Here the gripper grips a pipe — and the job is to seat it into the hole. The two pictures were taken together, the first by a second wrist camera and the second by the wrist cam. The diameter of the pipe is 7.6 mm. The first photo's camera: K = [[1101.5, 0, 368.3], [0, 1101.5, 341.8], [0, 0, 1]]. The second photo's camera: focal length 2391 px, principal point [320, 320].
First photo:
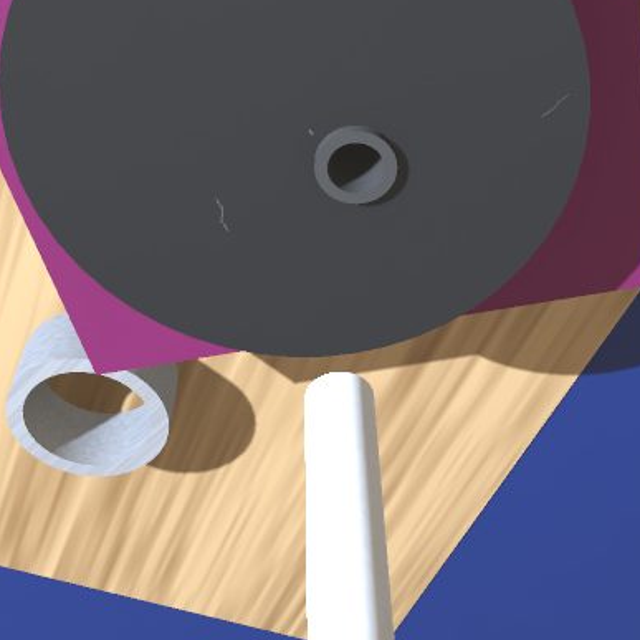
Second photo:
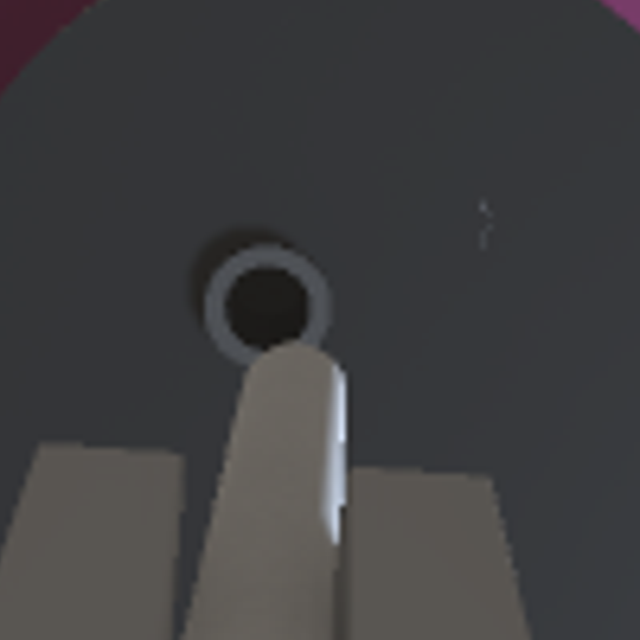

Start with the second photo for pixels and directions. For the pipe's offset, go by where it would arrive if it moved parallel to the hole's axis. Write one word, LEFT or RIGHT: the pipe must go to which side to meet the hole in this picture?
LEFT
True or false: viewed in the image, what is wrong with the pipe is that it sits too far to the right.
True
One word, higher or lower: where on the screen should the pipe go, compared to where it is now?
lower
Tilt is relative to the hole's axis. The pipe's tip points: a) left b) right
b
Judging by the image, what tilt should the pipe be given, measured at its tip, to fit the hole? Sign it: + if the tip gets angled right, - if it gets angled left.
-2°
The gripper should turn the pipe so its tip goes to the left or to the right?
So the tip goes to the left.
